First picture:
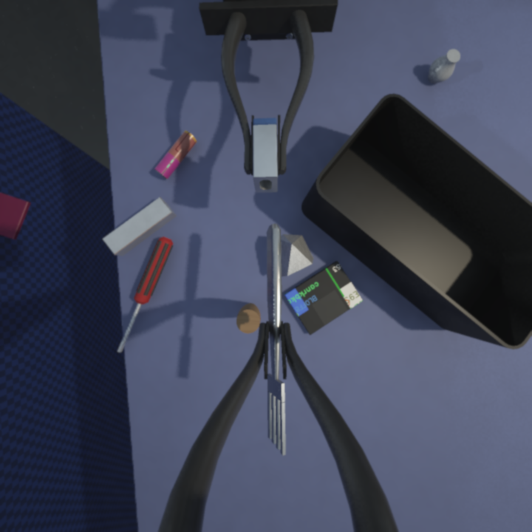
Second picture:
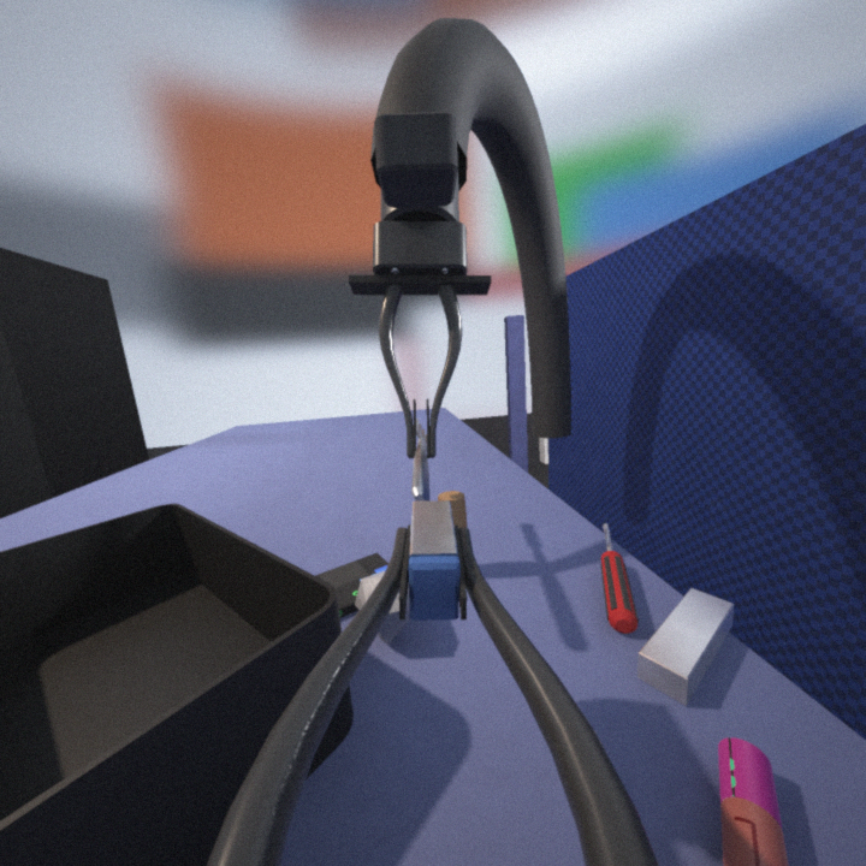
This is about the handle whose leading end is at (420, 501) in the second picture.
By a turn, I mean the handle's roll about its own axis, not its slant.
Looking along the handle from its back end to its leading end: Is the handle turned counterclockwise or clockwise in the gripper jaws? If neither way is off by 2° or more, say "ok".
clockwise

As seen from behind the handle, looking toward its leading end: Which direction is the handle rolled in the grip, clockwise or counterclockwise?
clockwise

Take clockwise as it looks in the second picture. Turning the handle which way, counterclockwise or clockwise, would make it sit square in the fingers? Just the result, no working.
clockwise
